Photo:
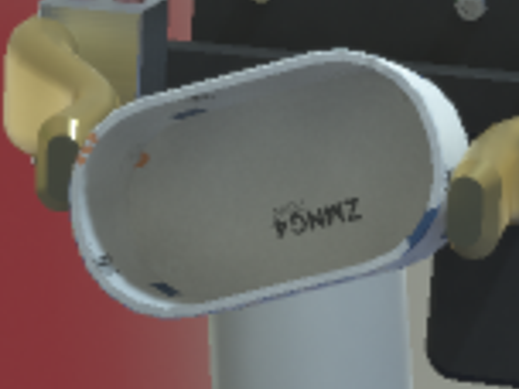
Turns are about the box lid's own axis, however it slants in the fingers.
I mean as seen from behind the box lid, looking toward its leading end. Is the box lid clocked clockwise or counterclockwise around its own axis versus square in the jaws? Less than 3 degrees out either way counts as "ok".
clockwise
